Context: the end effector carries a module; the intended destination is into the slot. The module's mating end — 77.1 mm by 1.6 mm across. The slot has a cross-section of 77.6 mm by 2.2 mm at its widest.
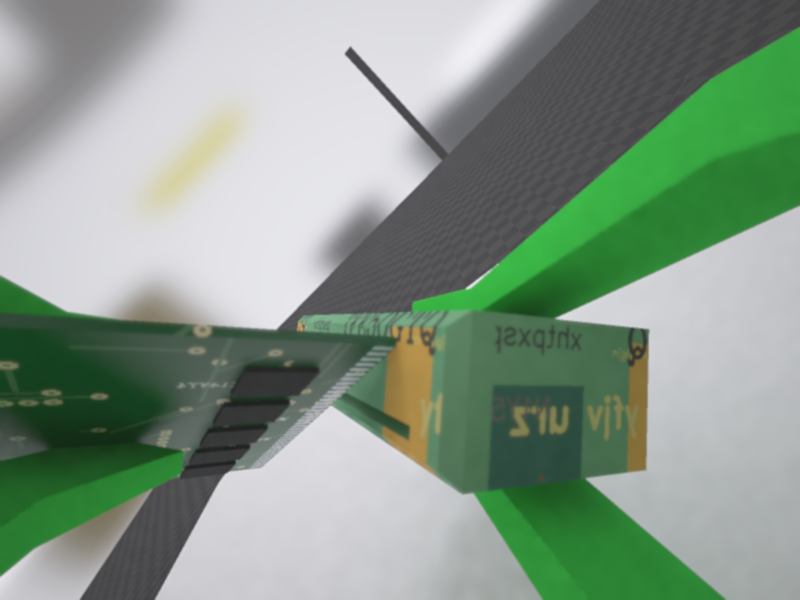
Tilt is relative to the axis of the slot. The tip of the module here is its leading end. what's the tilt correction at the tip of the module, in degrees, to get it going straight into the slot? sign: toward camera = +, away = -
+7°

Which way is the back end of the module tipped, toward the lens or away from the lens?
Toward the lens

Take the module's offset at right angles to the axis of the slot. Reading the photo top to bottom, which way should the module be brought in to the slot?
Toward the top

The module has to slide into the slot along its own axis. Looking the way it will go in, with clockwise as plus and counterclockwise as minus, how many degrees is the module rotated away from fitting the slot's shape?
-31°

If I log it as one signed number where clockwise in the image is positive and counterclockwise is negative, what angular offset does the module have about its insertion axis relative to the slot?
-31°

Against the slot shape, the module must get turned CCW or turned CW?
CW

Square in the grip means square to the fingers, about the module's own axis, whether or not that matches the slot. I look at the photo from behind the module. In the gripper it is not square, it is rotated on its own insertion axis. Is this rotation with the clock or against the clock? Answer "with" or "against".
against

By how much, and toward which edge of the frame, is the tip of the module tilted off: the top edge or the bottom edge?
2° toward the top edge
